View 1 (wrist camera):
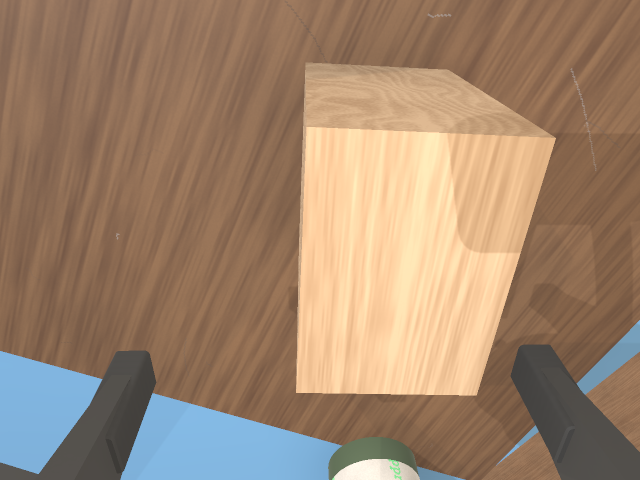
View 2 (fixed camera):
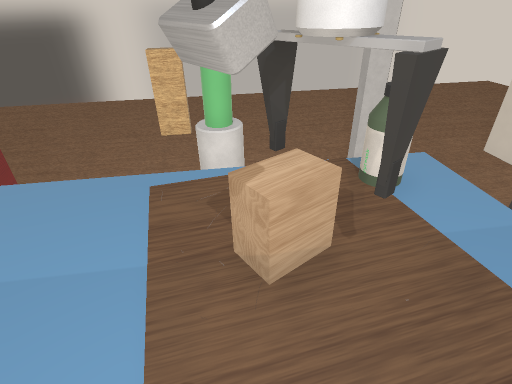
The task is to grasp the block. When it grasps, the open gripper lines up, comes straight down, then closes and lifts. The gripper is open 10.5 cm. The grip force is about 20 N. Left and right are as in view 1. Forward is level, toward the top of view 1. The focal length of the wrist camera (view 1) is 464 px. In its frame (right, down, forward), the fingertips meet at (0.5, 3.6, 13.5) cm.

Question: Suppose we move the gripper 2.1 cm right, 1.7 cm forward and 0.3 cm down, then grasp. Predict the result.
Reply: It's held firmly, and lifts cleanly.
